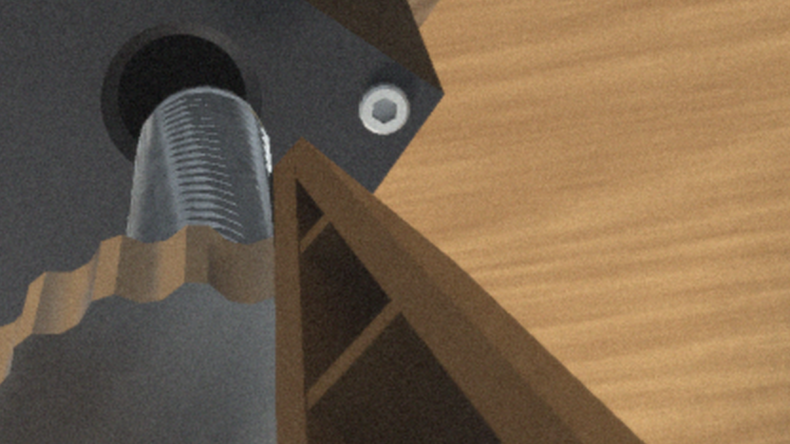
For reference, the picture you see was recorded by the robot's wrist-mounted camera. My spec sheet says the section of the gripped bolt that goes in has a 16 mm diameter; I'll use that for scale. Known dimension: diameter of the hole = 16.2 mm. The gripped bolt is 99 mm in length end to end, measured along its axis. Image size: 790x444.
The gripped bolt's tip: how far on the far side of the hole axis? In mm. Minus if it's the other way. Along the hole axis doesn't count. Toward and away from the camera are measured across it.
2.4

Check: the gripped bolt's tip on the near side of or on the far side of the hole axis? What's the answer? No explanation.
far side

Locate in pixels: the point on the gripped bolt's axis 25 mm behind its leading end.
[202, 213]

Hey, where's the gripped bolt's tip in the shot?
[204, 148]

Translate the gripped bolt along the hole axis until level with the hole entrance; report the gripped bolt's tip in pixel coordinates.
[204, 121]

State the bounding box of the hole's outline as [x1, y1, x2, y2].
[117, 38, 245, 164]

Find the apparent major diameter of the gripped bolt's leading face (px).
119

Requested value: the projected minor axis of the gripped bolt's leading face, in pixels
115

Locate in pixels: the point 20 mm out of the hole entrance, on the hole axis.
[178, 147]

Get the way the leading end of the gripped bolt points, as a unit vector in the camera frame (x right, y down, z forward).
[0.00, -0.43, 0.90]

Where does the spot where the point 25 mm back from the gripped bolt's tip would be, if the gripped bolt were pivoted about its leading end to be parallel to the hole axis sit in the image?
[202, 213]

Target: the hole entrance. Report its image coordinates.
[181, 102]

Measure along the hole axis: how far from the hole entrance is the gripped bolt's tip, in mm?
Unclear when looking along the axis: probably 6 to 32 mm. A side view would help.
